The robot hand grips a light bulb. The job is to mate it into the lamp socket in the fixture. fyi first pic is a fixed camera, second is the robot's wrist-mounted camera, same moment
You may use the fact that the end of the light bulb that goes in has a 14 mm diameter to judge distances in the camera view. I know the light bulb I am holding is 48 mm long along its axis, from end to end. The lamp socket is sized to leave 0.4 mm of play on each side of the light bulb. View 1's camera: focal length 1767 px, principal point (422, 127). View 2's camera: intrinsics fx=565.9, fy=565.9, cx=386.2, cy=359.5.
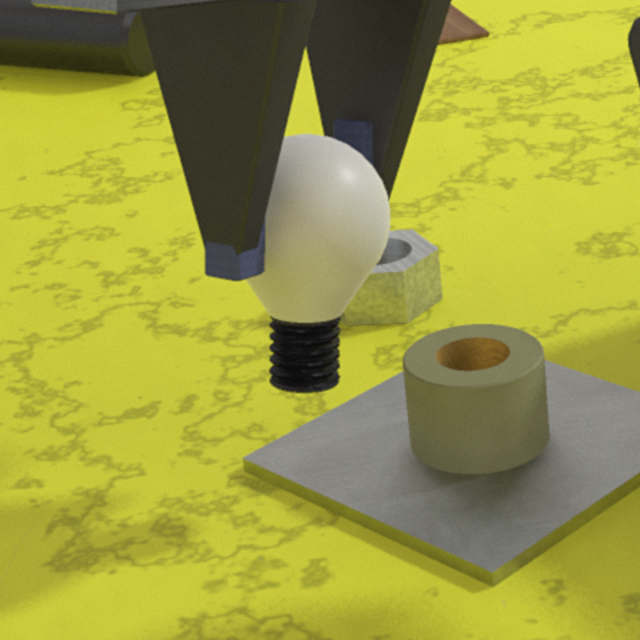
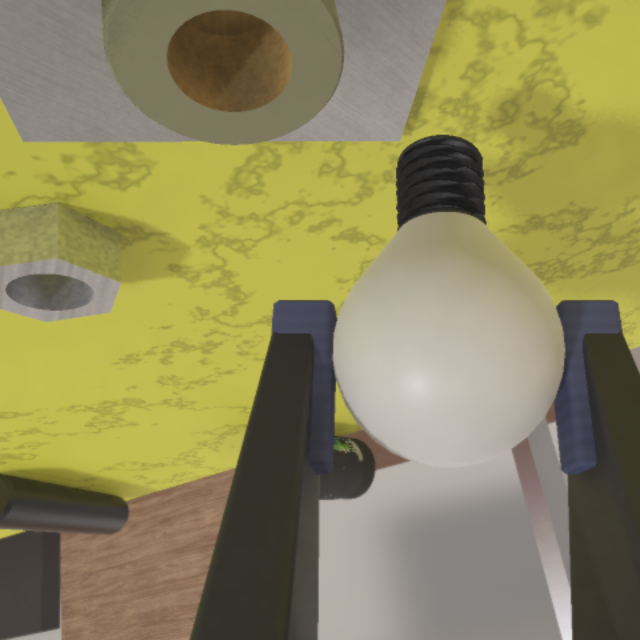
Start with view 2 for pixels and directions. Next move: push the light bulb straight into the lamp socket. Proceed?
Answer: Not yet. Tilt the light bulb's rear end 11° right, pivoting on its leading end. Move the light bulb 25 mm left and 24 mm toward the camera. Then push it straight in.
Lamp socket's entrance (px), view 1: (472, 353)
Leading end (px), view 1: (304, 382)
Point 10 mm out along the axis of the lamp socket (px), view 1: (469, 308)
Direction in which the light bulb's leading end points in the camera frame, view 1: [-0.02, 0.99, 0.17]
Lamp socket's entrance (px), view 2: (231, 65)
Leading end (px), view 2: (439, 162)
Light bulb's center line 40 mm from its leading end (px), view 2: (448, 404)
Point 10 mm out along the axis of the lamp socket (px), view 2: (240, 130)
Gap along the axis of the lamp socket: 3 mm
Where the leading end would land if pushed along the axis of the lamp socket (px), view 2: (435, 149)
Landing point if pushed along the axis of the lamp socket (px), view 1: (305, 394)

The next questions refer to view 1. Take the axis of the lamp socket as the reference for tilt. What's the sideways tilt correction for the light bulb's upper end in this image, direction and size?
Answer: Left, 7°
